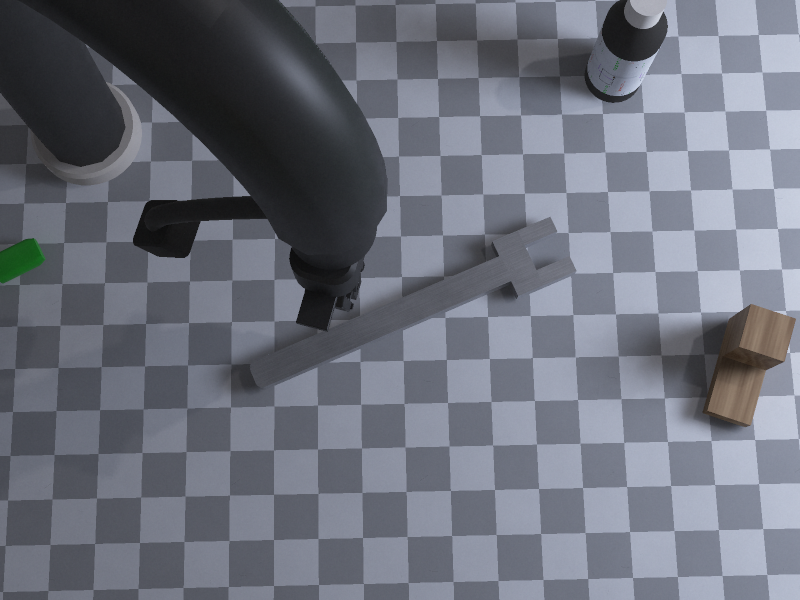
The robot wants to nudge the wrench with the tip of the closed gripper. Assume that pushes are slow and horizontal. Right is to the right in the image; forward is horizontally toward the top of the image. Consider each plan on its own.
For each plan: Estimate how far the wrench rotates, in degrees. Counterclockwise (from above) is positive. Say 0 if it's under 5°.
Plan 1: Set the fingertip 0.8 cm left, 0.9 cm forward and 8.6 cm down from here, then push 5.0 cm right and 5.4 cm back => 26
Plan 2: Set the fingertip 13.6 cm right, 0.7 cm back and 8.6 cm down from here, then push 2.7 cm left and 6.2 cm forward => 19
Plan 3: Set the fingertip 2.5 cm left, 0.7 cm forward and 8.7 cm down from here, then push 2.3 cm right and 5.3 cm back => 17
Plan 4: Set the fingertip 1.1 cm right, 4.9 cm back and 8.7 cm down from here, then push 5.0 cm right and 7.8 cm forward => -22
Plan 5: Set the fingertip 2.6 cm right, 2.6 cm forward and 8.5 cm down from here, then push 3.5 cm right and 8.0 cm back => 33
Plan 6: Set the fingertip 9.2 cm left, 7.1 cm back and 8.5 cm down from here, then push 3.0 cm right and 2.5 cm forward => 0
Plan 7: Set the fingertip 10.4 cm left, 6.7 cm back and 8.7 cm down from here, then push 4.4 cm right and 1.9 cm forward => 0
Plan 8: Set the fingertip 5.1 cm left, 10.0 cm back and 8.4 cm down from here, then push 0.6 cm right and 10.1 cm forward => -20
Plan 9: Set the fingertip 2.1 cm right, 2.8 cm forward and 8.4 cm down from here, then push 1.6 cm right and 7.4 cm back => 25
